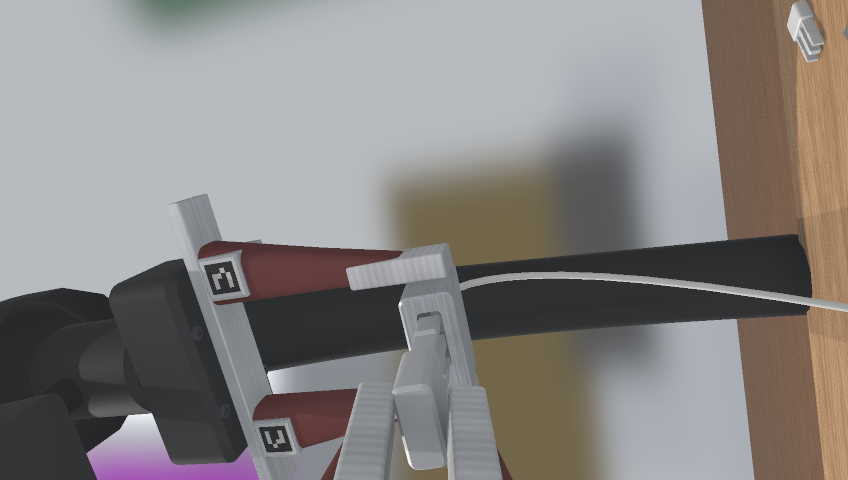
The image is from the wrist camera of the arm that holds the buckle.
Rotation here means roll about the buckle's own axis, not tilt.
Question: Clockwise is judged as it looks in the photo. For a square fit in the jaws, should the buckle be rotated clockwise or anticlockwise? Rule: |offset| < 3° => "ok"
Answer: clockwise
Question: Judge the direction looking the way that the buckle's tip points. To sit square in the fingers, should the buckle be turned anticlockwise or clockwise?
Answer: clockwise
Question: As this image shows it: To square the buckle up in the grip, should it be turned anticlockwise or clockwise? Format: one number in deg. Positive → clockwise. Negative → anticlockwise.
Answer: +14
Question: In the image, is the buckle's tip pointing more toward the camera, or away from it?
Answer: away
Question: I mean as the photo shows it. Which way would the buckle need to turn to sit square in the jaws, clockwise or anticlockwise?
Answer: clockwise
